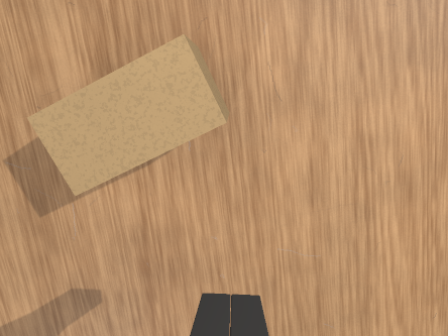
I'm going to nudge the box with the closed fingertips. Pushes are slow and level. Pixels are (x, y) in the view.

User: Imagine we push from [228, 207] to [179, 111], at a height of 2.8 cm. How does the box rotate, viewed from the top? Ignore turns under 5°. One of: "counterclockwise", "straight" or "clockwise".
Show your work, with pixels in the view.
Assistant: In the view, it goes mostly up.
The center of mass is at [141, 114].
The push's line passes right of the center of mass.
Pushing up, right of the center of mass, turns it counterclockwise.
Answer: counterclockwise
